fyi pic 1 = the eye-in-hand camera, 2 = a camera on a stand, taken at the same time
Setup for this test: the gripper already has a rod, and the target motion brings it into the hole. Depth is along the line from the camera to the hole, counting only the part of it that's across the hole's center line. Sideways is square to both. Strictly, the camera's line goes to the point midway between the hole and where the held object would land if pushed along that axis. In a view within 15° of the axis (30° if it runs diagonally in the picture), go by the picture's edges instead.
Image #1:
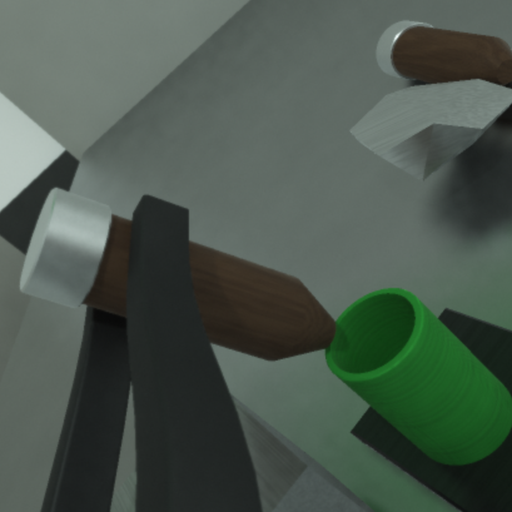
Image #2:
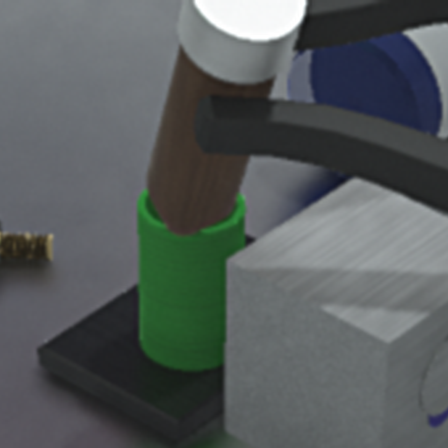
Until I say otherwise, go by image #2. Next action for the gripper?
Tilt the rod's top 11 degrees left and 19 degrees away from the camera, pivoting on its lower end. Move the rod 3 mm right and 12 mm away from the camera. Then guide it straight in.

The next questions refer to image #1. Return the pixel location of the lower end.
(325,333)

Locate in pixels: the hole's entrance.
(370,332)

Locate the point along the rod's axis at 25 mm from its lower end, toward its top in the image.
(243,306)

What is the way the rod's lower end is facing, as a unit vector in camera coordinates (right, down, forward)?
[0.92, 0.30, 0.24]

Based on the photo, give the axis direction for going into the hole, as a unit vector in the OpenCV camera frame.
[0.72, 0.59, 0.36]

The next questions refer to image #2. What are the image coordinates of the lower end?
(181,222)

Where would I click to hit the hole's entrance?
(191,203)

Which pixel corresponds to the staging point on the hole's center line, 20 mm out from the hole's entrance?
(191,134)

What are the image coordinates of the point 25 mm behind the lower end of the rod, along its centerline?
(200,158)

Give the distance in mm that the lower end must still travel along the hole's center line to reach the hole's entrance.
2 mm

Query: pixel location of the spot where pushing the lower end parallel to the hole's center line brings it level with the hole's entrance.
(181,229)

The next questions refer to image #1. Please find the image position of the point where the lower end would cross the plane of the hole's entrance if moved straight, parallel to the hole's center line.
(331,337)
